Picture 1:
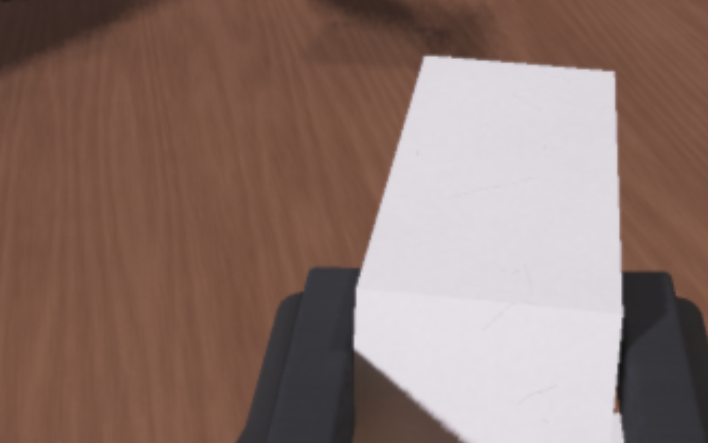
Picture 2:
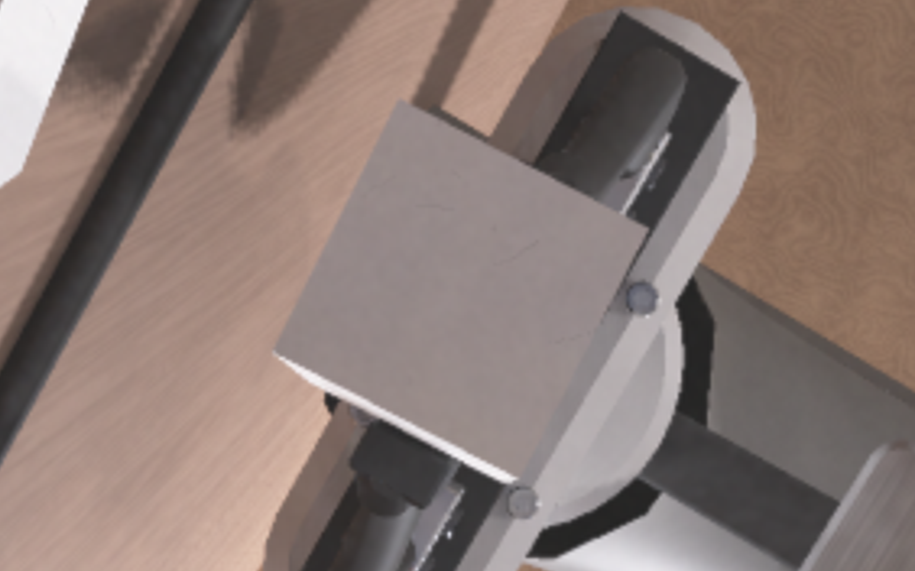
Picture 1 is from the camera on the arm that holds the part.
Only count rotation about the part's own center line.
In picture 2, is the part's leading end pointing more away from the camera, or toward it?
Toward
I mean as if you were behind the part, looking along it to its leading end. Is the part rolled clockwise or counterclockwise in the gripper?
Clockwise
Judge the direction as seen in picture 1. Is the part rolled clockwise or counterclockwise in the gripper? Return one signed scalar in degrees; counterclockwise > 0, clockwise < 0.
-3
